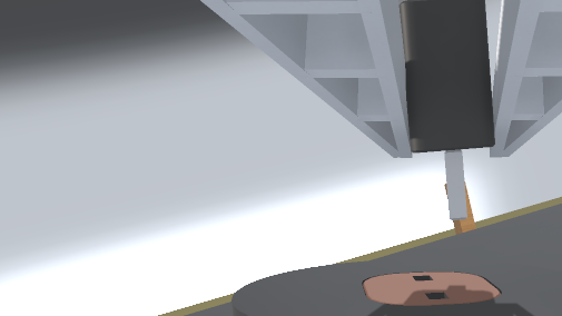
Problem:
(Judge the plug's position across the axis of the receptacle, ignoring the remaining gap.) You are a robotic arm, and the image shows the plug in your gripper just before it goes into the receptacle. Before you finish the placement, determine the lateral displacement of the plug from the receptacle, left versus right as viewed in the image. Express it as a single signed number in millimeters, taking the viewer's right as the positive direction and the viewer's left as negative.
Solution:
+7 mm
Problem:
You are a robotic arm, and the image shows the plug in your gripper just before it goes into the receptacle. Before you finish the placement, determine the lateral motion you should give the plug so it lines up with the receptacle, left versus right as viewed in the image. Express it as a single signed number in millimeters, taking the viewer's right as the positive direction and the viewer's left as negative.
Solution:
-7 mm
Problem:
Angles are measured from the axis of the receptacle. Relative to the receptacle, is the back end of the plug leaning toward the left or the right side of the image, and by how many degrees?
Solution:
Toward the left side, 4 degrees
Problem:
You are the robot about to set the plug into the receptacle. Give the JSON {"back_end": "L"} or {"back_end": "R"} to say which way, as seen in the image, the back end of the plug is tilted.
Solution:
{"back_end": "L"}
